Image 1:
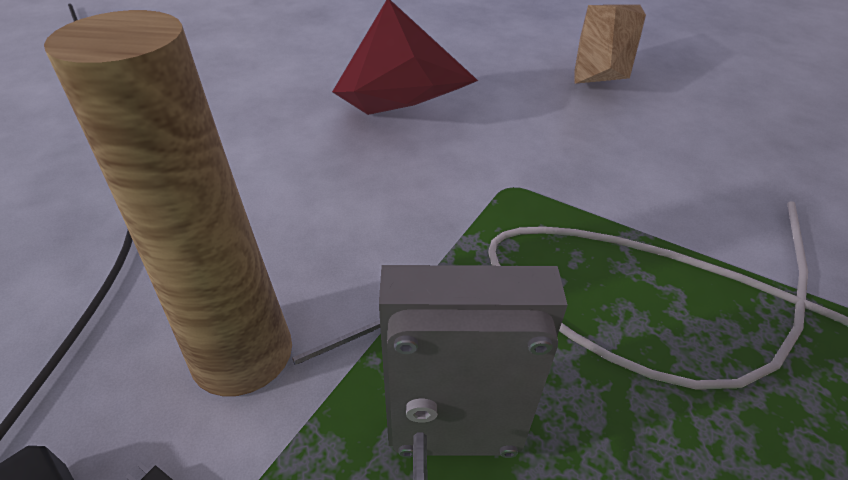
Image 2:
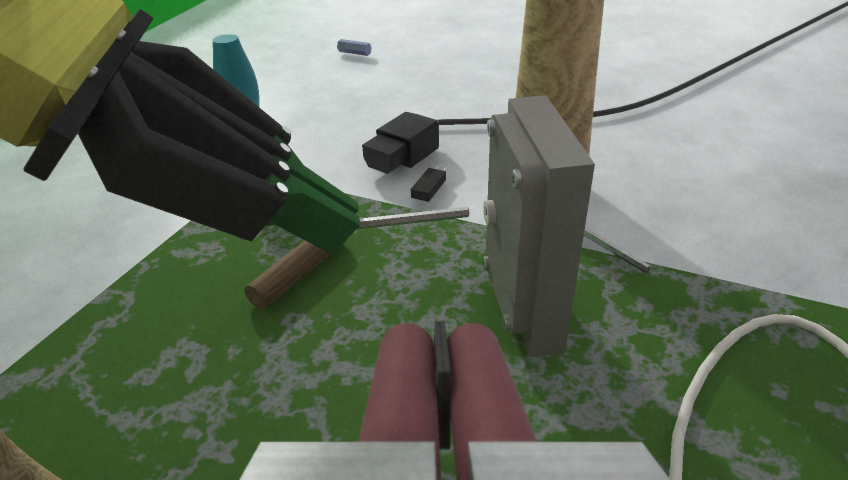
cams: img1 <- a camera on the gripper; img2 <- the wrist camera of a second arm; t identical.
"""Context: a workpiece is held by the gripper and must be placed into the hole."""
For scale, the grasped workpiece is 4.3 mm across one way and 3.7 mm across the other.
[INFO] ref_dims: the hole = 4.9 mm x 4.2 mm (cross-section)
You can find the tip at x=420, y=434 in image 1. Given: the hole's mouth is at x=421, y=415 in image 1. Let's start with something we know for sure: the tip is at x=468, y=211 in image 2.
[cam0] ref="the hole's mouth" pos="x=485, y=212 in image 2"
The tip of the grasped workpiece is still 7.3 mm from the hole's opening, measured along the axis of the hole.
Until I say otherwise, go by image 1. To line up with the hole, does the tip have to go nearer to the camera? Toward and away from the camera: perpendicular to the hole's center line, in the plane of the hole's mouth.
no
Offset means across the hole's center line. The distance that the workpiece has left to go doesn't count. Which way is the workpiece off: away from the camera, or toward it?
toward
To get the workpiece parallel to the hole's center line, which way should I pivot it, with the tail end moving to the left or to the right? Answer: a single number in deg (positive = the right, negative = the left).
0
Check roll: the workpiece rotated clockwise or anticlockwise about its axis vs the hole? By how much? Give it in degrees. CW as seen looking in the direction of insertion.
Hard to tell from this view: probably between 13 deg clockwise and 15 deg anticlockwise. A closer look or another angle would help.
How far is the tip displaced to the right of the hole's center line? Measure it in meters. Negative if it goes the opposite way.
-0.0005
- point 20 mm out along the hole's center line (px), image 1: x=421, y=477
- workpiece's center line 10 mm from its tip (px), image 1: x=420, y=466
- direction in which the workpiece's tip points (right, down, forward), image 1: [0.00, -0.70, 0.72]
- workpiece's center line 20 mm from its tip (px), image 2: x=421, y=217
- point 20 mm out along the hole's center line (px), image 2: x=438, y=218
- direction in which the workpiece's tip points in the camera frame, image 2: [0.99, -0.11, 0.09]
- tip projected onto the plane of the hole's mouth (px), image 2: x=485, y=210
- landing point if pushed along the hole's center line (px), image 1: x=420, y=413
